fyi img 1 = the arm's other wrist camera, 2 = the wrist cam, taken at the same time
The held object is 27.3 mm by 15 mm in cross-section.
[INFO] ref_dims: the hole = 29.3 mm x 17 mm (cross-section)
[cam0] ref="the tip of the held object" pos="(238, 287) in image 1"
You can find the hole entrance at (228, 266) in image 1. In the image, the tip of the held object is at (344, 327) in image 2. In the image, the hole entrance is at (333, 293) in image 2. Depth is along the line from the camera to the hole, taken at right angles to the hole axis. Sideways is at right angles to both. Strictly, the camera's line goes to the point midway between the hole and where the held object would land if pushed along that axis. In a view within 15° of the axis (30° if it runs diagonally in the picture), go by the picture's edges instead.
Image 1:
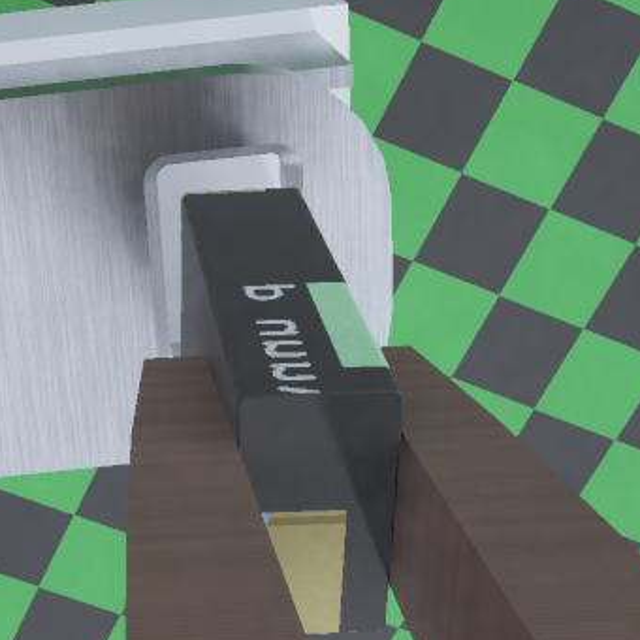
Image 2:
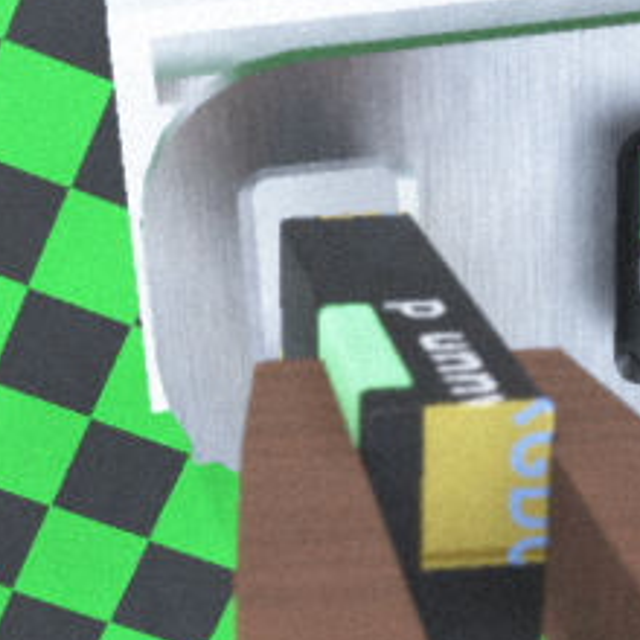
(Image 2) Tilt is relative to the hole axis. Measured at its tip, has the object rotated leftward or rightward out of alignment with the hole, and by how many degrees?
Leftward, 2°
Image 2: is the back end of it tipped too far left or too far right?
right
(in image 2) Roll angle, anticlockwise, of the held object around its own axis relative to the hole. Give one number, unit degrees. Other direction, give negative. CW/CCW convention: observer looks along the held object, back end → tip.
-4
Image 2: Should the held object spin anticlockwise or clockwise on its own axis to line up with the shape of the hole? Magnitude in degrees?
4 degrees anticlockwise
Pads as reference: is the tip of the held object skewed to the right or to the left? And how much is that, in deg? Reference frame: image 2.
1 degree left
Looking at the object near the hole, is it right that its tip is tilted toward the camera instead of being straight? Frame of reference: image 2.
No
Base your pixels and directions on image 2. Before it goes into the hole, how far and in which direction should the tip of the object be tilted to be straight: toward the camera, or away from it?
2° toward the camera
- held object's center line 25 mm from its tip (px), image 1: (269, 382)
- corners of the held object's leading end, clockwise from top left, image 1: (180, 191), (300, 186), (292, 377), (180, 382)
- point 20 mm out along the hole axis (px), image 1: (254, 327)
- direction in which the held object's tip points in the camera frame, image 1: [0.01, -0.41, 0.91]
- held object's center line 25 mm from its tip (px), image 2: (390, 419)
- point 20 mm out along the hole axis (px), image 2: (361, 365)
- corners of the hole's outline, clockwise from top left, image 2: (253, 185), (399, 170), (409, 394), (271, 409)
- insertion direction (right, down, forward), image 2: [-0.02, -0.37, 0.93]
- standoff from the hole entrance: 8.7 mm
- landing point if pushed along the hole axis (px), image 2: (333, 297)
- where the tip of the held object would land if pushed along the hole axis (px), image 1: (228, 263)
